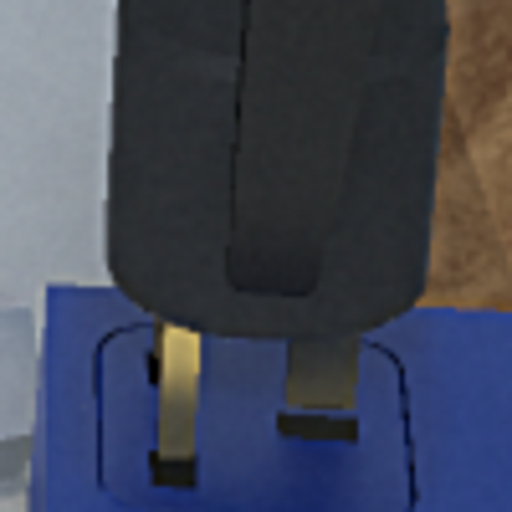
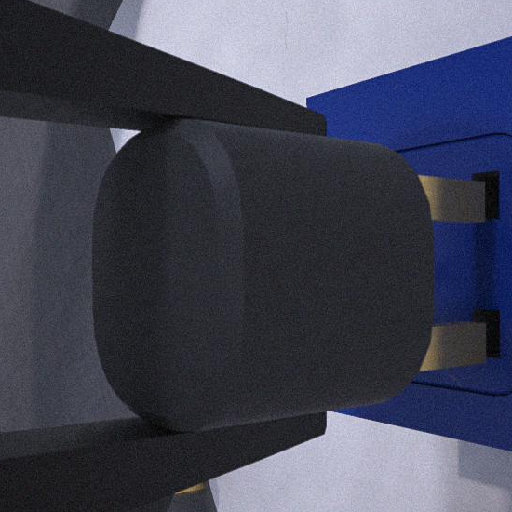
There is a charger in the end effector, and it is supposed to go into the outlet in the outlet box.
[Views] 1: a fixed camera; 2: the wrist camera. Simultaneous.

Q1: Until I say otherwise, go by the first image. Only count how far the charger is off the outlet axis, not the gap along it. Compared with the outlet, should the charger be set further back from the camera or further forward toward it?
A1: Further forward

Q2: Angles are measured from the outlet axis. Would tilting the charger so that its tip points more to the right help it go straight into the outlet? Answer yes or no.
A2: no

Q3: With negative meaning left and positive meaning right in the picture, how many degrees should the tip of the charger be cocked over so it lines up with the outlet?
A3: -2°

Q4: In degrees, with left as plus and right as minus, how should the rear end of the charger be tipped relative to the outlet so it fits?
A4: -2°
